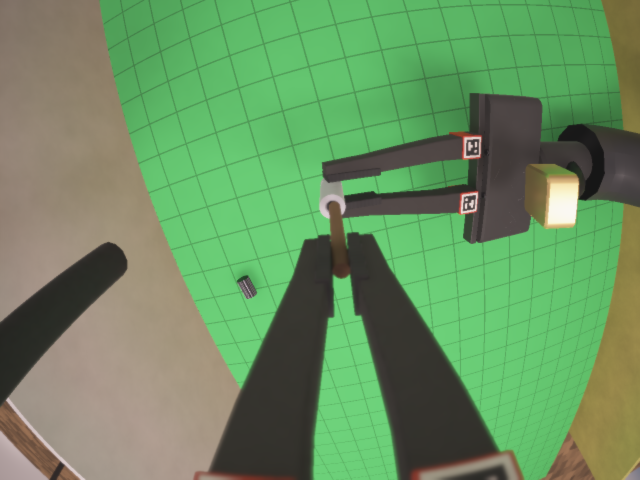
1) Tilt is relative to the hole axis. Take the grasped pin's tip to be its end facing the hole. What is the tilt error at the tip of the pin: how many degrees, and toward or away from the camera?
2° away from the camera
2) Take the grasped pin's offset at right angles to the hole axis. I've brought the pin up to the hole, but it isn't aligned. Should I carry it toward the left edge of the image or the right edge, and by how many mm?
The left edge, 1.3 mm
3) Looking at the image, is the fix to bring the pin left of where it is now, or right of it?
The fix is to bring it left.
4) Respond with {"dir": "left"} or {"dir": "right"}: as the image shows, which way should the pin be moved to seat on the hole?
{"dir": "left"}
